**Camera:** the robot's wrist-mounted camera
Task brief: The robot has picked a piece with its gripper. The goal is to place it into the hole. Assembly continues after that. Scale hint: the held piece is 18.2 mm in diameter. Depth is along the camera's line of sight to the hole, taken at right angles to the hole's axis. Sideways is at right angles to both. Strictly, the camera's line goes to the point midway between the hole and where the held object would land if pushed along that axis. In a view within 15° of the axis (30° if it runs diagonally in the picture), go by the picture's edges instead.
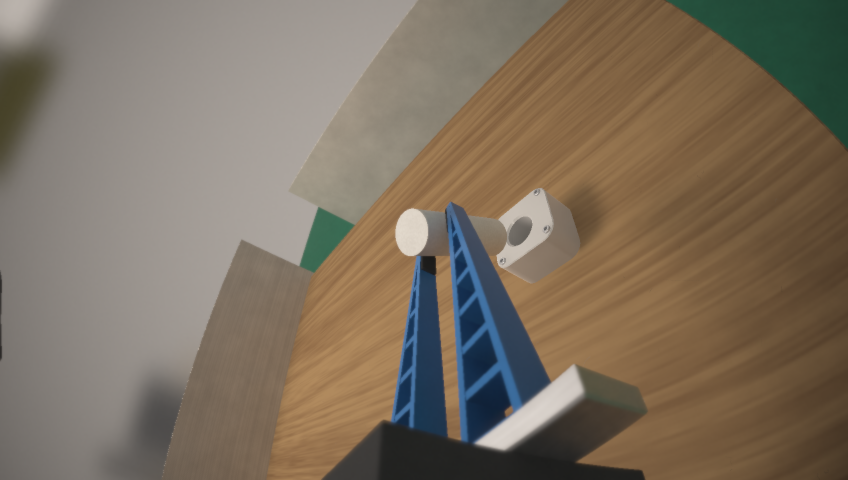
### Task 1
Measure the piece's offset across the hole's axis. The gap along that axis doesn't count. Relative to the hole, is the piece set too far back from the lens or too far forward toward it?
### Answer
Too far forward toward the lens, 41.5 mm.
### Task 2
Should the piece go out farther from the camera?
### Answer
Yes
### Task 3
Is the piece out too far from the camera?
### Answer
No
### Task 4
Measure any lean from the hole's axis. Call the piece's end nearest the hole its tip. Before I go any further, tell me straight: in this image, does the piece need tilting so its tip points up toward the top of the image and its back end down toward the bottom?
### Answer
No
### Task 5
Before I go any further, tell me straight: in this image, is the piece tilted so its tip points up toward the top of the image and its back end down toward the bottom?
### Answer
Yes
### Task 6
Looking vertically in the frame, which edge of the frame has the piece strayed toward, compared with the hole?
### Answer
The bottom edge
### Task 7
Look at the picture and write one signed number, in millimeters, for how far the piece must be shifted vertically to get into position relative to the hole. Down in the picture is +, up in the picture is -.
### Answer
-11.1 mm
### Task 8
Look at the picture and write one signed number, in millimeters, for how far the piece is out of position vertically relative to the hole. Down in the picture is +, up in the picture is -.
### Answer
+11.1 mm
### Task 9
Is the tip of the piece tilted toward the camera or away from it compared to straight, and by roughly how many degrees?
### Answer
Away from the camera, 25.5°
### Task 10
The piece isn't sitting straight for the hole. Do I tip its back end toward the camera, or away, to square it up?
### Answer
Away
